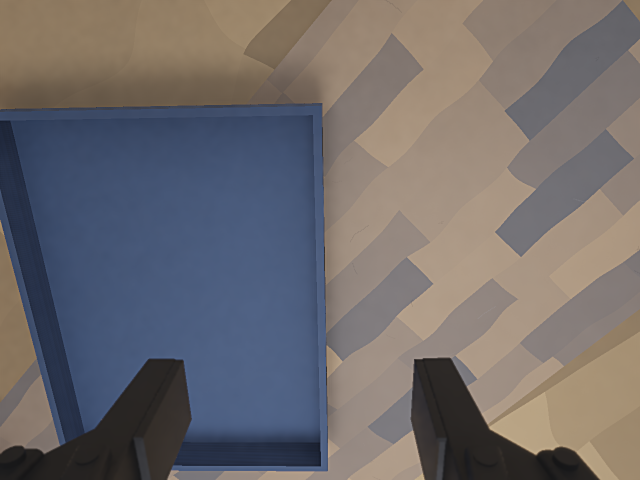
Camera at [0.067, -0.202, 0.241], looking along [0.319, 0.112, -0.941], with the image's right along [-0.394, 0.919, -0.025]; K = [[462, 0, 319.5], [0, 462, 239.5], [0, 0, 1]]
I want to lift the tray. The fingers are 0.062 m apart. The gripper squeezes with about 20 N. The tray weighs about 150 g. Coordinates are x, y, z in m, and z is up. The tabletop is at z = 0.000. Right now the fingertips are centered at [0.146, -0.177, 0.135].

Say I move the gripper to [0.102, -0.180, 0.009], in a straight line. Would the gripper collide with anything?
No
